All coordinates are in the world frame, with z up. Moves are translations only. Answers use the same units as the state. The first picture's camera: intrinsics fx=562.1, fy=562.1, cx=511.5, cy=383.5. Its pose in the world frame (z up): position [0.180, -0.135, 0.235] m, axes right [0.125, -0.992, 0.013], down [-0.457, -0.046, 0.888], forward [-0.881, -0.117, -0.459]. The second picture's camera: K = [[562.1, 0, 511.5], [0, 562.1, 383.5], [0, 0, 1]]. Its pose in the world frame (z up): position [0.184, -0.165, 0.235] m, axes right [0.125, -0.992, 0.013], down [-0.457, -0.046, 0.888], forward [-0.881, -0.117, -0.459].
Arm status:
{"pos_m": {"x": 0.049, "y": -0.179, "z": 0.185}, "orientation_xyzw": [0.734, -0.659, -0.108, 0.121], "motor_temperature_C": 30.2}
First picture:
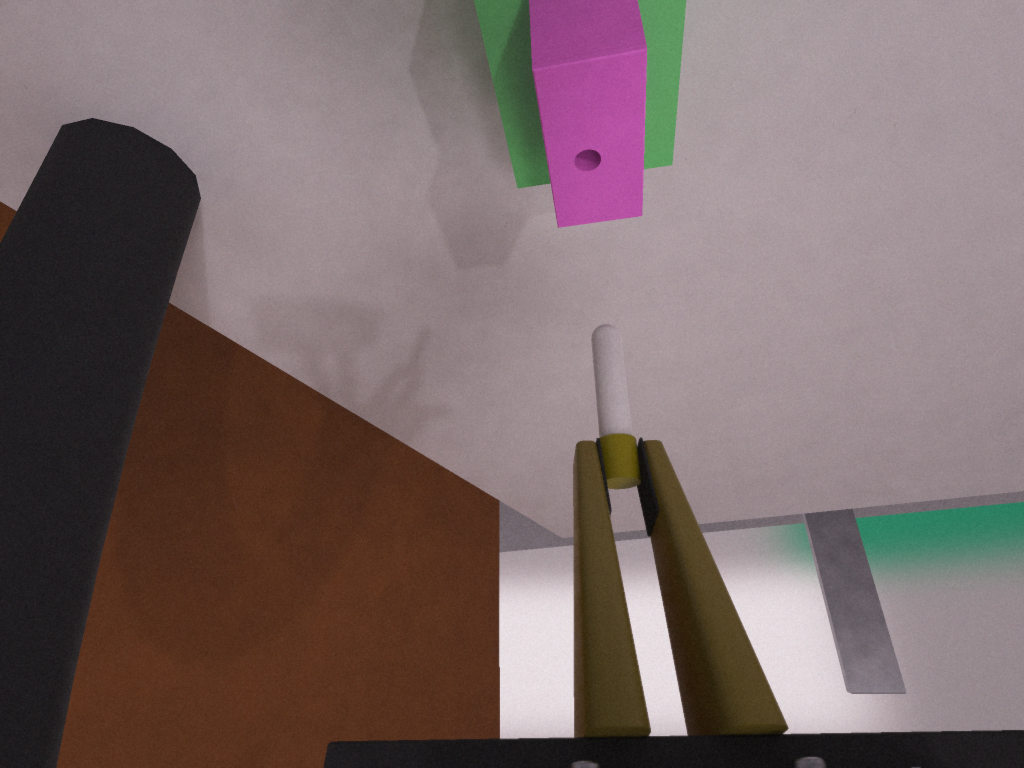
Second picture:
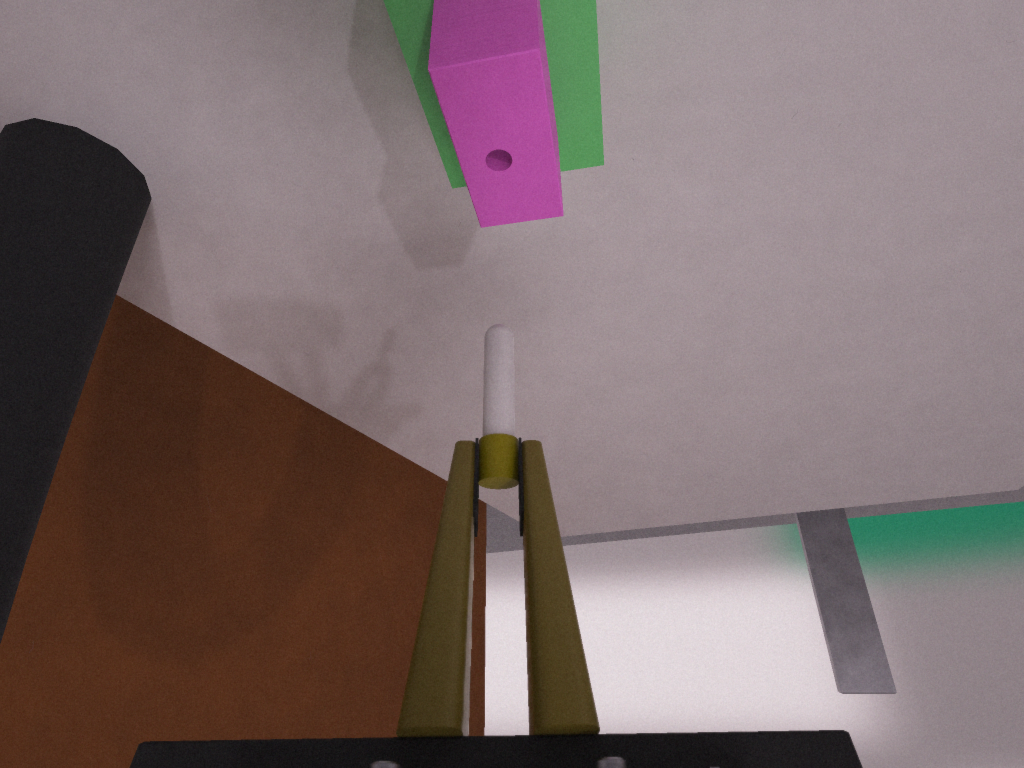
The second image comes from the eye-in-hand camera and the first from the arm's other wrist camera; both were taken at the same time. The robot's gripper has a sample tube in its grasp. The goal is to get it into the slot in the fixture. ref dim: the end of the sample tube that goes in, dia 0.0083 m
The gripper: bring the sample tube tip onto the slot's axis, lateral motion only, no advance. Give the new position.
{"x": 0.049, "y": -0.179, "z": 0.185}
